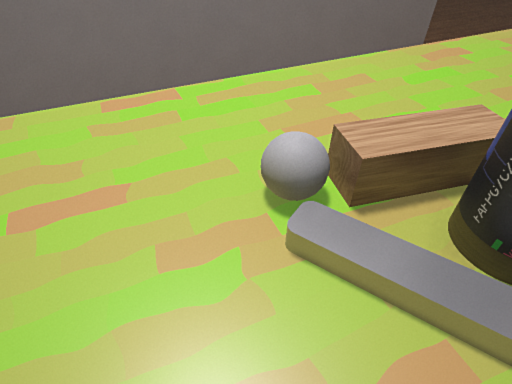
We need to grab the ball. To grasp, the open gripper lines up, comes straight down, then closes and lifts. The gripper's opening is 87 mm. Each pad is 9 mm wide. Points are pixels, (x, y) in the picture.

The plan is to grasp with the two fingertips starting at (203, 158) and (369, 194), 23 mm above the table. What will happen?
It slips out as the fingers close.
